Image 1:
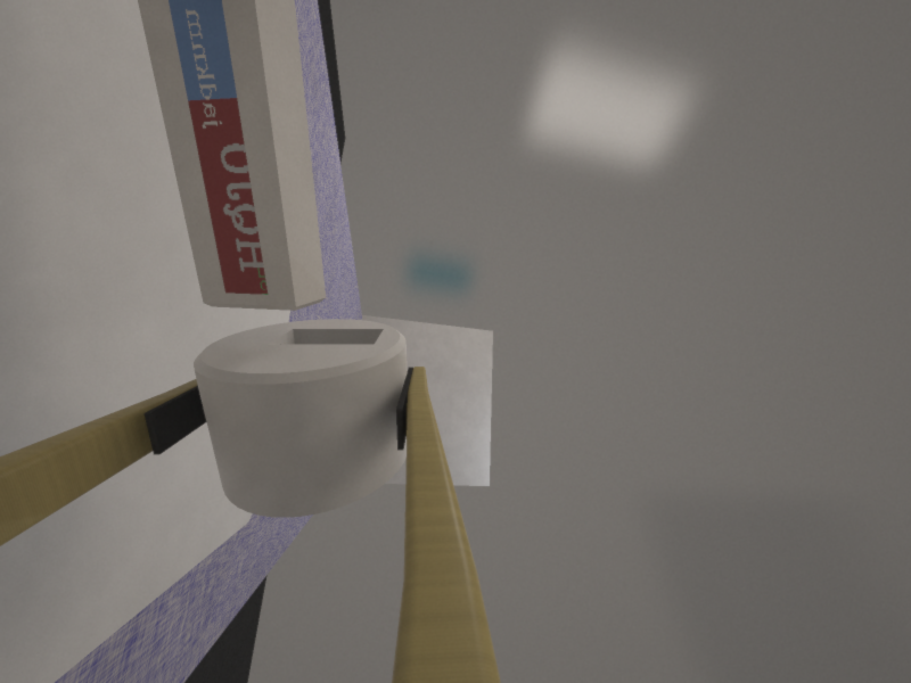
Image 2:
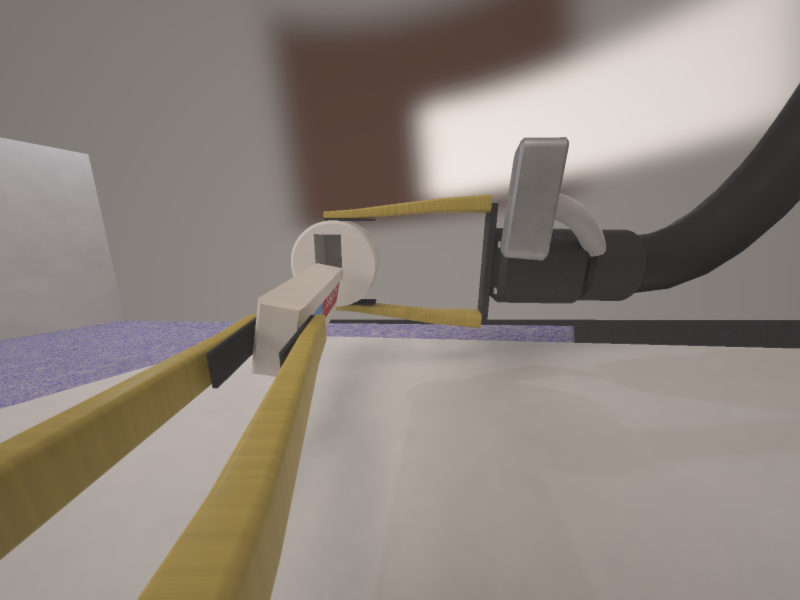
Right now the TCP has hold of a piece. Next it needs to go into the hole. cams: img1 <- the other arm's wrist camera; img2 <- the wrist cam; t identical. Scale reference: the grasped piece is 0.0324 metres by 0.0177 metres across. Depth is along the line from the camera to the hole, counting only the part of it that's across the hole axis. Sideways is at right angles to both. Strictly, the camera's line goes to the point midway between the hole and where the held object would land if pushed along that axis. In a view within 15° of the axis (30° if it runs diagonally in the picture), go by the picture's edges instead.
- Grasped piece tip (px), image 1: [268, 304]
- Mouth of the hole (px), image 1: [330, 336]
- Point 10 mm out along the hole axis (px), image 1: [327, 308]
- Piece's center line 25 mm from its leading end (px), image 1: [256, 226]
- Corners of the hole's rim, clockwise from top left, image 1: [267, 344], [292, 329], [383, 328], [374, 344]
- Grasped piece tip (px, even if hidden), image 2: [326, 287]
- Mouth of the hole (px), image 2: [328, 258]
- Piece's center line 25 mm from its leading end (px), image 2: [318, 296]
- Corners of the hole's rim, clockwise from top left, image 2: [313, 234], [340, 234], [342, 280], [316, 280]
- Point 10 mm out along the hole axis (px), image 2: [325, 259]
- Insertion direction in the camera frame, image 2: [-0.04, -0.26, 0.96]
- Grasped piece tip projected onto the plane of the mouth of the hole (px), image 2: [330, 284]
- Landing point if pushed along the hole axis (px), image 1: [273, 336]
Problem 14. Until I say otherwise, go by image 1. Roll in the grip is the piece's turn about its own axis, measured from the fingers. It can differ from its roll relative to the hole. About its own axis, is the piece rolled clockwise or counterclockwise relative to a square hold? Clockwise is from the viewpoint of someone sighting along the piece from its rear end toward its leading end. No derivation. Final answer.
Clockwise
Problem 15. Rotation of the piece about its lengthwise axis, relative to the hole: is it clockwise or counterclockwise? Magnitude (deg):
11° clockwise
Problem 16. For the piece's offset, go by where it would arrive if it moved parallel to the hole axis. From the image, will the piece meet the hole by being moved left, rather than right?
No
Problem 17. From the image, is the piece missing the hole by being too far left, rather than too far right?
Yes
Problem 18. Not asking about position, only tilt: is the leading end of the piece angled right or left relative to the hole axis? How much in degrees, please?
0°
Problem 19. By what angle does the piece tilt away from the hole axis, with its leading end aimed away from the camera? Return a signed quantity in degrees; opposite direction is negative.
0
